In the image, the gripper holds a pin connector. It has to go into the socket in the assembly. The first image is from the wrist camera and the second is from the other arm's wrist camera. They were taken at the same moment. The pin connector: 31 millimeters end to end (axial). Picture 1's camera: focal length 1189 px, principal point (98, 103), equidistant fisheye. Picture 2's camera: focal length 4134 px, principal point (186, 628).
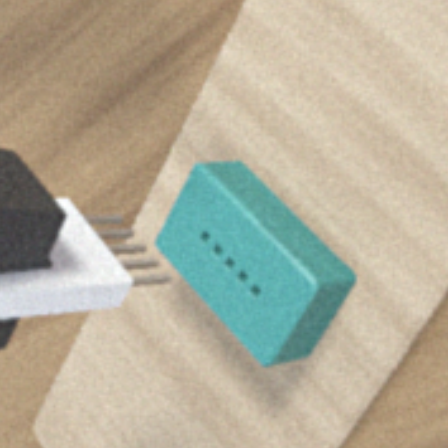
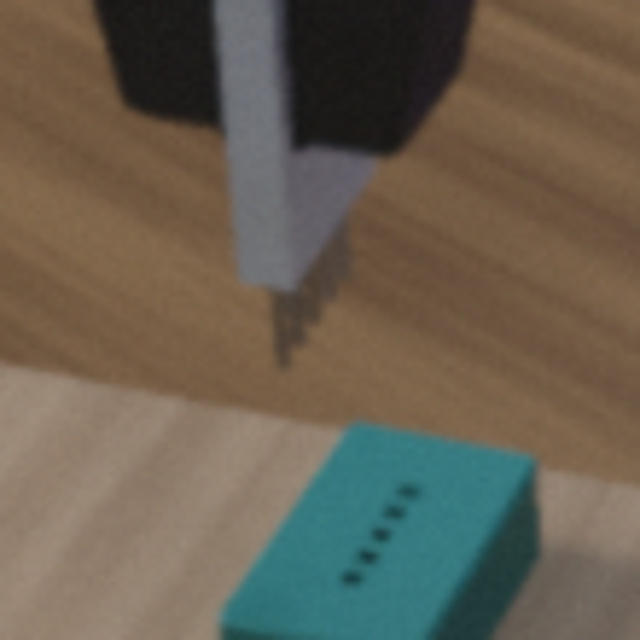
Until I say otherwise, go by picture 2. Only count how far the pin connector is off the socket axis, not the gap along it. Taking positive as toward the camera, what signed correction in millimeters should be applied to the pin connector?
+1 mm
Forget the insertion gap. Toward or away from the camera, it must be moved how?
Toward the camera
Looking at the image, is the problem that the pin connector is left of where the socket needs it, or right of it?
It's left of it.
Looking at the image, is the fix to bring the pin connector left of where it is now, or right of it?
The fix is to bring it right.
